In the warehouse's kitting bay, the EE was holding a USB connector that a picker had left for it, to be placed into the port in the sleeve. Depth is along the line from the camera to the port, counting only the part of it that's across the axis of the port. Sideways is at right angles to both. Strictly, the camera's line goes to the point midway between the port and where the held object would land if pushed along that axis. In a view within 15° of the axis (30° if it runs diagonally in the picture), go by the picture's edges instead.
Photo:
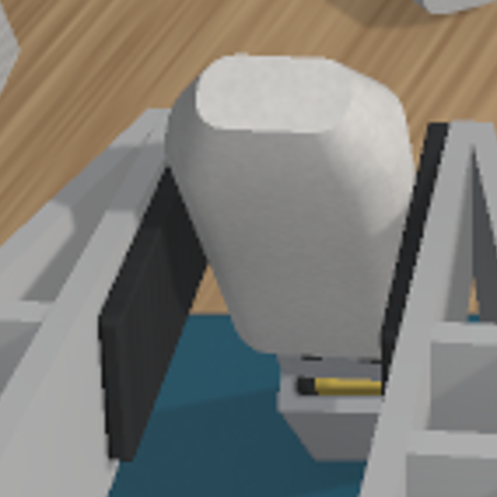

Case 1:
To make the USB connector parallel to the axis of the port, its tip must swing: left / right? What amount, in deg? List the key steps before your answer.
Tip at x=350, y=355
50 mm back along its center line: x=277, y=104
If it were straight, that would be at x=199, y=105
The difference has a component of 66.8 px right
At about 14.23 px/mm, that's 66.8 / 14.23 = 4.7 mm
Its back end leans asin(4.7 / 50) = 5° that way, so its tip points left
Final answer: Right, 5°
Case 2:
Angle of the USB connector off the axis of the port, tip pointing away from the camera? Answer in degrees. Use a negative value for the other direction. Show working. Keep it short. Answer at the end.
If it were straight, the USB connector would be seen about 24° from end-on
It's seen about 21° from end-on
Its back end leans 24 - 21 = 3° toward the camera, so its tip points away from the camera
Final answer: +3
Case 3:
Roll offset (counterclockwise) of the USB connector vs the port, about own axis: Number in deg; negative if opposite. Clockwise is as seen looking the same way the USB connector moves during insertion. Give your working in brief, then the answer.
Across its tip, its midline runs from x=286, y=352 to x=414, y=359
Matched to the port, that would run from x=285, y=353 to x=414, y=358
So it's rolled about 0°
Final answer: 0
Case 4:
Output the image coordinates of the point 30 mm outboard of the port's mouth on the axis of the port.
x=286, y=238
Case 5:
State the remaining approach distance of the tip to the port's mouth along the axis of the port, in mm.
6.0 mm
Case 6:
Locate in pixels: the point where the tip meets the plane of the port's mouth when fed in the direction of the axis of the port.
x=363, y=378
